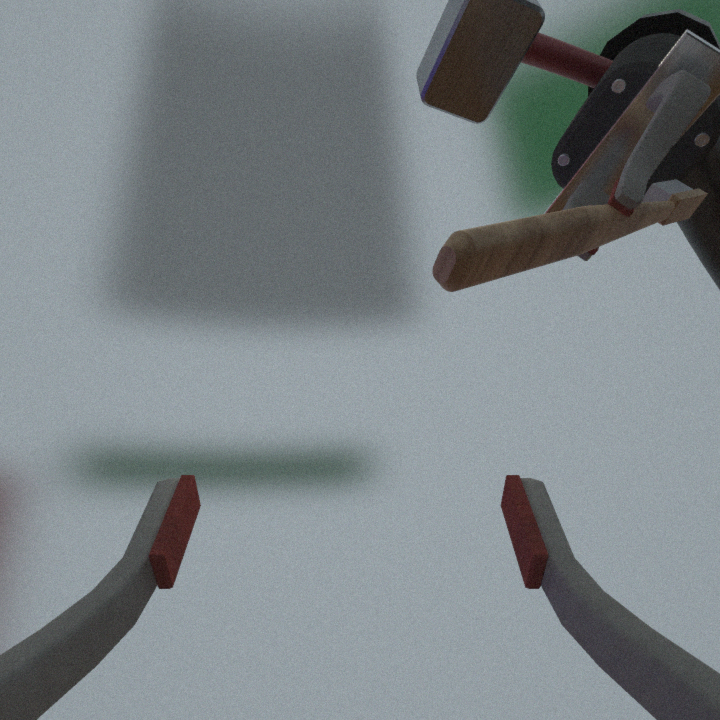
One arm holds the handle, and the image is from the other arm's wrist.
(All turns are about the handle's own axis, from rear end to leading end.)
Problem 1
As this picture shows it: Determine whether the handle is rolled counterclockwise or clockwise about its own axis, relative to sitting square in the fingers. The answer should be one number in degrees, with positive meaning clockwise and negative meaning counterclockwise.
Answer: -10

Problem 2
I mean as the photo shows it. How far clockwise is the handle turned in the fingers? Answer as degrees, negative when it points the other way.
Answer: -10

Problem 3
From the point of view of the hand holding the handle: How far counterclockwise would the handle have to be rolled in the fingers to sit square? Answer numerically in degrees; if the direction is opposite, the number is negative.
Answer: 10

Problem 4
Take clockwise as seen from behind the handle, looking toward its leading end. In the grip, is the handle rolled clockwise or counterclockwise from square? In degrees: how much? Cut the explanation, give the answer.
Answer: Clockwise, 10°
